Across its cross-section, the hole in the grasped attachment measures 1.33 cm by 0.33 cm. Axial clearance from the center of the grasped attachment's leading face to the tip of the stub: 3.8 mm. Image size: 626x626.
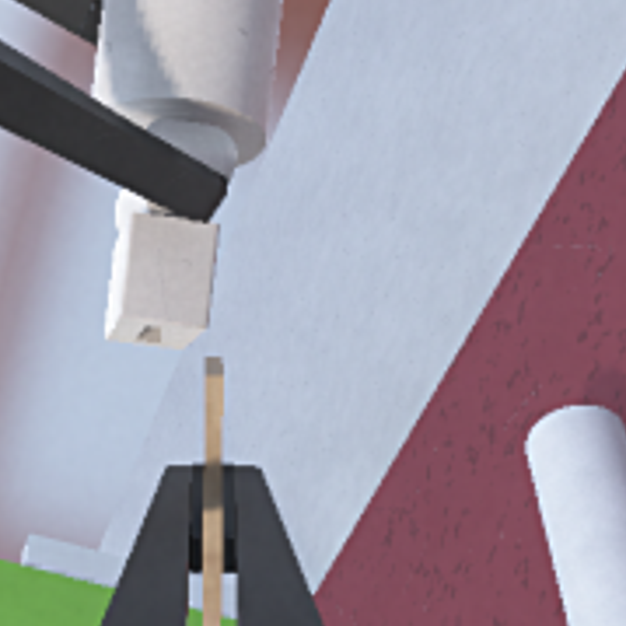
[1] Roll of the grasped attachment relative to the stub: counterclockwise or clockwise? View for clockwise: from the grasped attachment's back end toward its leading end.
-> Counterclockwise

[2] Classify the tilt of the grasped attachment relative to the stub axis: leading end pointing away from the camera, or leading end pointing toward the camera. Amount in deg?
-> 18.0° toward

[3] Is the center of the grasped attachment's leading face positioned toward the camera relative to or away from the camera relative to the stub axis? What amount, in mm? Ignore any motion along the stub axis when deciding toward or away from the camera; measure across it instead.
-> Unclear from this view: somewhere between 5.0 mm toward and 5.0 mm away. A closer look or another angle would help.

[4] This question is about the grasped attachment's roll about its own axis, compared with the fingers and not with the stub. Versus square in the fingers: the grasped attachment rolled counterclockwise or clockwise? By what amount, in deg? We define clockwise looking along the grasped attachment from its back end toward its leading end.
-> 4.1° counterclockwise

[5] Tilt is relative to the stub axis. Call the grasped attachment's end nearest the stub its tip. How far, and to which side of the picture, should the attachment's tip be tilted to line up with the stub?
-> 6.6° to the right

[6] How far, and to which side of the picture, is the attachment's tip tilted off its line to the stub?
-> 6.6° to the left

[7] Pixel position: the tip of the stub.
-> (213, 365)

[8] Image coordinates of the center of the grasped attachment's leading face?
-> (153, 334)

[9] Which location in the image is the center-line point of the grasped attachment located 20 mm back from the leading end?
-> (171, 175)

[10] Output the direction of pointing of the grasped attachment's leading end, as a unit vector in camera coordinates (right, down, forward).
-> [-0.12, 0.99, -0.03]

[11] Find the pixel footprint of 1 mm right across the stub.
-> 8.1

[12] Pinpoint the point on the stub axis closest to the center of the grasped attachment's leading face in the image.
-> (213, 335)

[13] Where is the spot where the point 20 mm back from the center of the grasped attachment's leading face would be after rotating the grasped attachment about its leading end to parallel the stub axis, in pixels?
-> (152, 169)

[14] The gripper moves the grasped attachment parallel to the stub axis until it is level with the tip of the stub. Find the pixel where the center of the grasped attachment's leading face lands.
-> (153, 365)

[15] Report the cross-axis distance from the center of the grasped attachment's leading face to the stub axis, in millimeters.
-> 7.5
